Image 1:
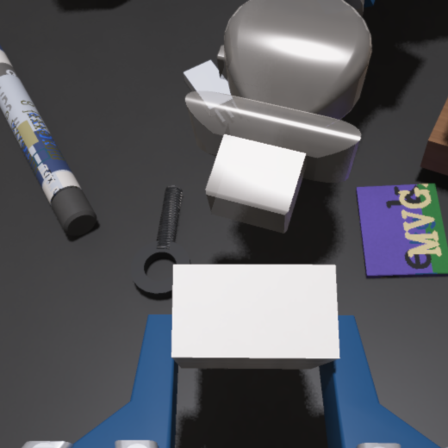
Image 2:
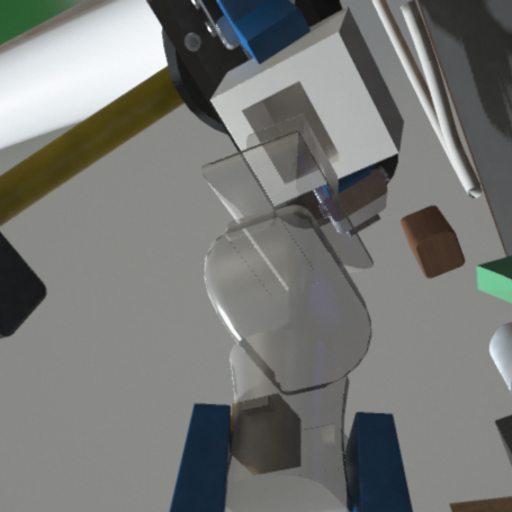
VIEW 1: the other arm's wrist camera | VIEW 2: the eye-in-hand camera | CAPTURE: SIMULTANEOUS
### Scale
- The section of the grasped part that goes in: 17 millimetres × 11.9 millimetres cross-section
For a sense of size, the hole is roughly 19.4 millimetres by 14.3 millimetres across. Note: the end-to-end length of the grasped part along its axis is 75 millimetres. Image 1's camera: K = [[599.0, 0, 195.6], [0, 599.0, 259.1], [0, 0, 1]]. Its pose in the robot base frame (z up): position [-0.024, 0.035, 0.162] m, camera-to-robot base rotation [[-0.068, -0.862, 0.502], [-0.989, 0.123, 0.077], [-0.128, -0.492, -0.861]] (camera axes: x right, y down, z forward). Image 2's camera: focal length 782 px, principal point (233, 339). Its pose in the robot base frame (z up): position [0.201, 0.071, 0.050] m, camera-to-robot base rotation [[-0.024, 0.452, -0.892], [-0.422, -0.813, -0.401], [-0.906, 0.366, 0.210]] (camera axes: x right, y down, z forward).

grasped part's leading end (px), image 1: (246, 214)
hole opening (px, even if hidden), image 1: (253, 278)
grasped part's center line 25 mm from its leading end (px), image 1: (279, 109)
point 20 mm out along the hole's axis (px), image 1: (251, 181)
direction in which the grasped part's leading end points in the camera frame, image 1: [-0.31, 0.92, -0.22]
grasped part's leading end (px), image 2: (293, 153)
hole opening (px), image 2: (292, 135)
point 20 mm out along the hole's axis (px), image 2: (274, 178)
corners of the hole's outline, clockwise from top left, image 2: (241, 110), (299, 80), (342, 159), (285, 184)
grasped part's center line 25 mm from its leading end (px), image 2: (292, 247)
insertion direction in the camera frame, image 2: [0.22, -0.62, 0.75]
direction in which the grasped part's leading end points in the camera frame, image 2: [0.05, -0.81, 0.59]
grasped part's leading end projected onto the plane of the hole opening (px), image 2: (304, 124)
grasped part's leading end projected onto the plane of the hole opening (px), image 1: (247, 282)
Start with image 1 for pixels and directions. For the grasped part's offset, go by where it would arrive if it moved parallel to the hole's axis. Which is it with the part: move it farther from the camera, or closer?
Move it closer to the camera, 3.5 mm.
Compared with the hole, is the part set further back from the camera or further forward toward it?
Further back
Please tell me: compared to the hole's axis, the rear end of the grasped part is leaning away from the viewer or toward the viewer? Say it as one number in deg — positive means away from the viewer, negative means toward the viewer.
2
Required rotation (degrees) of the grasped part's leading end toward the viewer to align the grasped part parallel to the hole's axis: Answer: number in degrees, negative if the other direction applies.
-2
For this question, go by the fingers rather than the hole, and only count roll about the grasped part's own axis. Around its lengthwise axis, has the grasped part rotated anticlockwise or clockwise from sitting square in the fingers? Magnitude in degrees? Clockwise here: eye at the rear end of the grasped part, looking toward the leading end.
29 degrees anticlockwise
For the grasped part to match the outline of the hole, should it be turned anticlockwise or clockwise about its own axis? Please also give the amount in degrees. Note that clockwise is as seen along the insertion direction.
6 degrees anticlockwise
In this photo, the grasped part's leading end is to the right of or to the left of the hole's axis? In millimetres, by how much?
1.2 mm left
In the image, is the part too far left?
Yes
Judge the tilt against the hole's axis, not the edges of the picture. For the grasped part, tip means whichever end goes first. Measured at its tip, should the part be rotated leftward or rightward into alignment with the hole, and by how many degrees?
Rightward, 17°
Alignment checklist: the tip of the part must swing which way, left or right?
right
